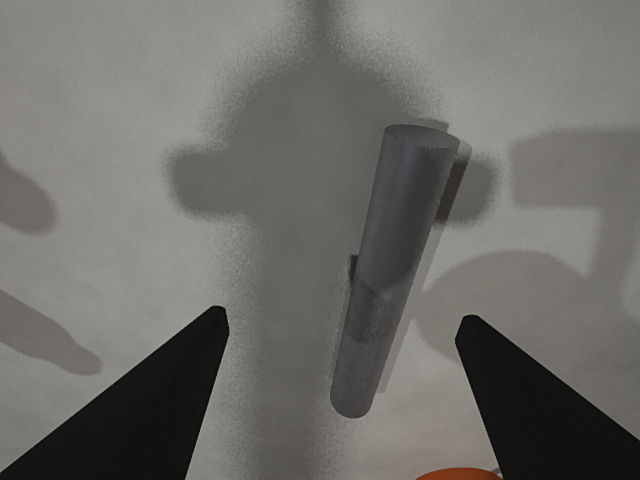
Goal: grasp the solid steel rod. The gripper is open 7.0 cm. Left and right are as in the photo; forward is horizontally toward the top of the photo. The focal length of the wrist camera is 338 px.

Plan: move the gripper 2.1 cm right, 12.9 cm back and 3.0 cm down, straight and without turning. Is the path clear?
Yes.
